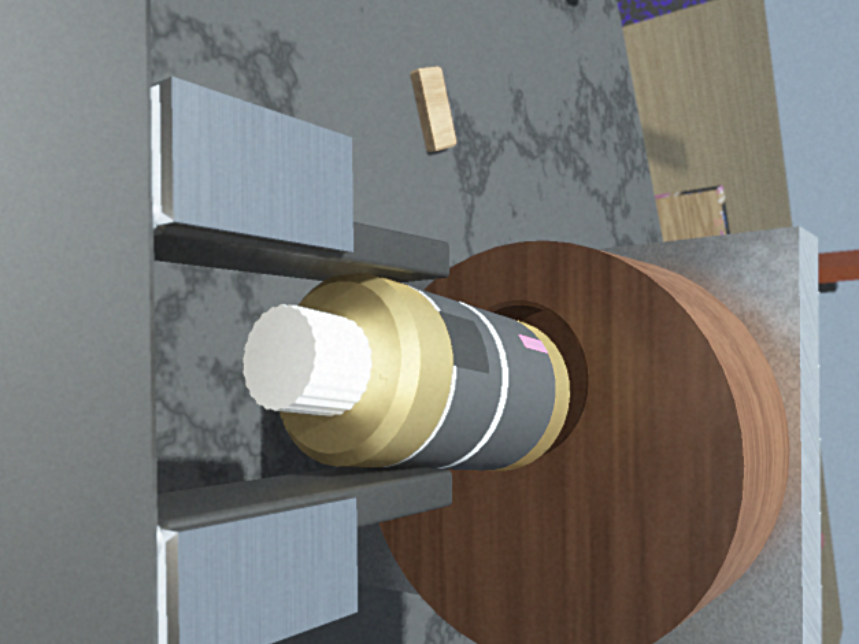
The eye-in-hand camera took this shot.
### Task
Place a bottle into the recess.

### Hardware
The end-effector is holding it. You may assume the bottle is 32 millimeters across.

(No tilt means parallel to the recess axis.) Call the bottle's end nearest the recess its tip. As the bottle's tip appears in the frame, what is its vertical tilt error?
Tip tilted down
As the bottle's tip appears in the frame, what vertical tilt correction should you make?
Tip tilted up
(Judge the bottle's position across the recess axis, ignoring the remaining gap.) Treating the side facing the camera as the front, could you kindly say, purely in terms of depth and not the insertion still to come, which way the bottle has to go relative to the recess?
Toward the back
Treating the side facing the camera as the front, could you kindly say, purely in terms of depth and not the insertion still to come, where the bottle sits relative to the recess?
In front of it
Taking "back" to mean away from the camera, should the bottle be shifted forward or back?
back
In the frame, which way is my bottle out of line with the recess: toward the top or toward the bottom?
bottom
